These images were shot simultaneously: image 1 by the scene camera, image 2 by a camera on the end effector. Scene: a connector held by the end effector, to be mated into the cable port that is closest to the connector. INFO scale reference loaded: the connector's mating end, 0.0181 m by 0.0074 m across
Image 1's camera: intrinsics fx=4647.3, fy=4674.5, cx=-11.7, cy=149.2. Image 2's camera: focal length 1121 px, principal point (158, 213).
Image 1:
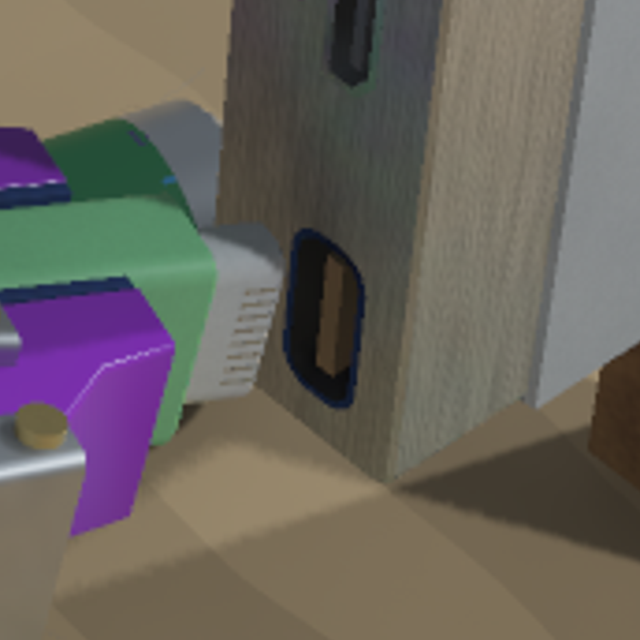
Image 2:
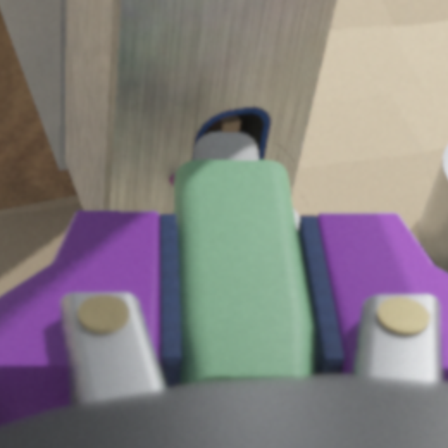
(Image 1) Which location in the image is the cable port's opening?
(323, 319)

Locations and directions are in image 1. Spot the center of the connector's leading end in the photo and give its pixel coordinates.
(252, 309)

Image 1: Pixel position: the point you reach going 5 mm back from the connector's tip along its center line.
(205, 314)

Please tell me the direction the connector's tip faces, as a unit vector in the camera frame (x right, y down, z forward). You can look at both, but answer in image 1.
[0.90, -0.08, 0.42]

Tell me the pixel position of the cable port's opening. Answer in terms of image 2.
(227, 168)

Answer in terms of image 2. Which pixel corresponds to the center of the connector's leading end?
(222, 194)

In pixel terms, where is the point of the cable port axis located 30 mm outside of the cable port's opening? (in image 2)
(322, 358)

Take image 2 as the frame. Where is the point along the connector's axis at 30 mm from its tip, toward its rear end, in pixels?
(238, 371)

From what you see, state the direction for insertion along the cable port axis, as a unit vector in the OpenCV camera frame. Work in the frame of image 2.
[-0.31, -0.73, 0.61]

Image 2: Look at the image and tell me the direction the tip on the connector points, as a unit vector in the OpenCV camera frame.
[-0.01, -0.60, 0.80]

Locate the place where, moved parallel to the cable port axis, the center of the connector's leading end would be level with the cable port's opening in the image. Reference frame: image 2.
(204, 157)

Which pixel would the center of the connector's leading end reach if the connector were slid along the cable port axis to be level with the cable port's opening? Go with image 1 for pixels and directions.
(301, 279)

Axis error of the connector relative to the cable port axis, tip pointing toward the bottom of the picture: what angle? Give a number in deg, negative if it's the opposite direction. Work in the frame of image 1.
22

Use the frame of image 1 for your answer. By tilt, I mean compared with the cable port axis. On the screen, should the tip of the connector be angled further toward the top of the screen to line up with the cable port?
Yes

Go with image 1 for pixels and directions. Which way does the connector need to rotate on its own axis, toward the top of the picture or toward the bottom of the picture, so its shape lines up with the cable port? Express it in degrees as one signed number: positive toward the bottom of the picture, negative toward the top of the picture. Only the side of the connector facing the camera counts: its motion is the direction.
1

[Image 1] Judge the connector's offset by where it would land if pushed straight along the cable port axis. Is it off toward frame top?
Yes

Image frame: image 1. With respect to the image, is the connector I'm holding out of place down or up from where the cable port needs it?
up
